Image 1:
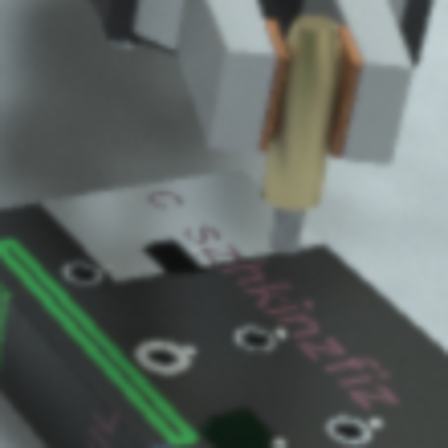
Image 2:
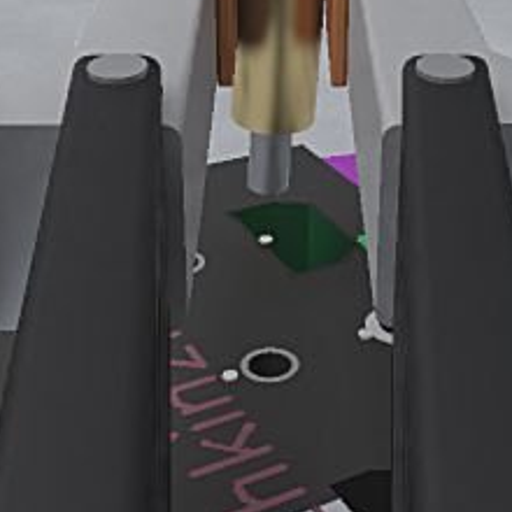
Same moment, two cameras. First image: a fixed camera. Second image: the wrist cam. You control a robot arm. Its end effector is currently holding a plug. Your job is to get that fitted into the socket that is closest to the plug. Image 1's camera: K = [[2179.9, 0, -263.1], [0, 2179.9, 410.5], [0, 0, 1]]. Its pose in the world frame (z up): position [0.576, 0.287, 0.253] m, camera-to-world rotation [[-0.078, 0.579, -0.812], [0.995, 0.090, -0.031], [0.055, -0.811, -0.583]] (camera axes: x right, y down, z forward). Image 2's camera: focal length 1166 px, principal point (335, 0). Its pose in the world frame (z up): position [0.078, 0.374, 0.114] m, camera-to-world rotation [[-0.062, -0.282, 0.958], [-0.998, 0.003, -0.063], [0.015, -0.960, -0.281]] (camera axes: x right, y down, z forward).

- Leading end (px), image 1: (284, 250)
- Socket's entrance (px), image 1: (255, 339)
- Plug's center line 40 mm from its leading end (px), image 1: (312, 49)
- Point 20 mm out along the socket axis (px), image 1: (275, 252)
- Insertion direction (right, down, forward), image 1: [-0.05, 0.81, 0.58]
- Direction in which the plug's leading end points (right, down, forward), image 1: [0.00, 0.86, 0.52]
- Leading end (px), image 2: (267, 189)
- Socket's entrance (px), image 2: (269, 365)
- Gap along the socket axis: 23.4 mm
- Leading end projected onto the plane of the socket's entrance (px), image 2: (267, 343)
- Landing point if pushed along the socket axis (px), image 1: (259, 354)

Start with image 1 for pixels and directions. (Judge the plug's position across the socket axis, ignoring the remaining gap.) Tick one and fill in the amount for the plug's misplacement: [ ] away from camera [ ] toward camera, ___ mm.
Toward camera, 4.9 mm

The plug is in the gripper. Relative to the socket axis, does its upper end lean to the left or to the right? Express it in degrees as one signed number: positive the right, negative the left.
-5

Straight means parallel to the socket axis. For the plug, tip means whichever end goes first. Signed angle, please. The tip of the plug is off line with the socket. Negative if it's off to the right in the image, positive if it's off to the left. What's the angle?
-5°

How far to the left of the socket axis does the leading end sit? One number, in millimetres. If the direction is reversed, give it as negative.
-1.4

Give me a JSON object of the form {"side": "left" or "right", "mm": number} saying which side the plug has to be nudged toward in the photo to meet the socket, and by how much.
{"side": "left", "mm": 1.4}

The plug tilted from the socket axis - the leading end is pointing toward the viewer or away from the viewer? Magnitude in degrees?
Toward, 3°

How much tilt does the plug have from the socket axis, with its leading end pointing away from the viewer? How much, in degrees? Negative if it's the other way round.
-3

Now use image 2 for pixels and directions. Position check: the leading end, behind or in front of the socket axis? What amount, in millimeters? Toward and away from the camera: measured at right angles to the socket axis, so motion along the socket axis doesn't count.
Behind, 5.1 mm

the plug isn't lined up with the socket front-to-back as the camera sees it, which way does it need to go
forward, toward the camera
